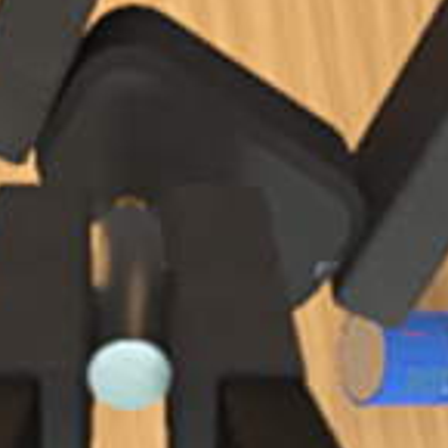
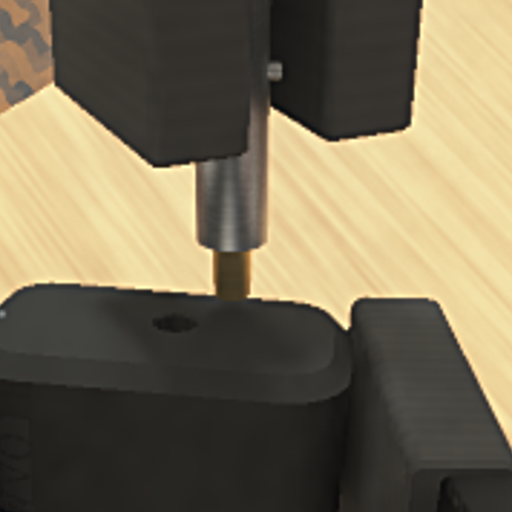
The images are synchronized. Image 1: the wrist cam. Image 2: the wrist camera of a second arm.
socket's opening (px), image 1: x=190, y=199
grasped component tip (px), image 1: x=129, y=211
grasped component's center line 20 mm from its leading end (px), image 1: x=129, y=296
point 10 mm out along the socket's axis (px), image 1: x=189, y=238
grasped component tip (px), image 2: x=232, y=293
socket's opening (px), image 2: x=175, y=322
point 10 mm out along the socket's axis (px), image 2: x=176, y=228
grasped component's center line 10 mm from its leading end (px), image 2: x=232, y=201
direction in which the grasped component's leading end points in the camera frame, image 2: [0.00, 0.87, 0.50]
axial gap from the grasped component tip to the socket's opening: 1.7 mm
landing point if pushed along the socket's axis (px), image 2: x=231, y=308
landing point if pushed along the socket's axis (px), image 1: x=130, y=205
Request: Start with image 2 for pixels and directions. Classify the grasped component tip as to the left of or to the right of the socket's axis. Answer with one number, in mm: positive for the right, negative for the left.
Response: 5.8
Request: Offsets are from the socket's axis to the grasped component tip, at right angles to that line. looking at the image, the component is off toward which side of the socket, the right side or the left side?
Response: the right side
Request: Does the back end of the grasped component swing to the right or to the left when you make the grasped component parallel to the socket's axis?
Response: right
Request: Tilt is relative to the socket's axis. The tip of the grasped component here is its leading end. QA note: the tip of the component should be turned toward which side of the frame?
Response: Left
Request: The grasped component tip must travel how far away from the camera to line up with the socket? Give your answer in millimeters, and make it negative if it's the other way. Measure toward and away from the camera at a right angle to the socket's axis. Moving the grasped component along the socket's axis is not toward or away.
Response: -3.9
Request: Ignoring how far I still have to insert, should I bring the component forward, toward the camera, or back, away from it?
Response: I should bring it forward.
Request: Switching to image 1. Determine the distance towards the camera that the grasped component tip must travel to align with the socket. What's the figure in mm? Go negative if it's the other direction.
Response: 1.3
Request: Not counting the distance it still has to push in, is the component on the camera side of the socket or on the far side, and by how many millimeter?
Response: On the far side, 1.3 mm.
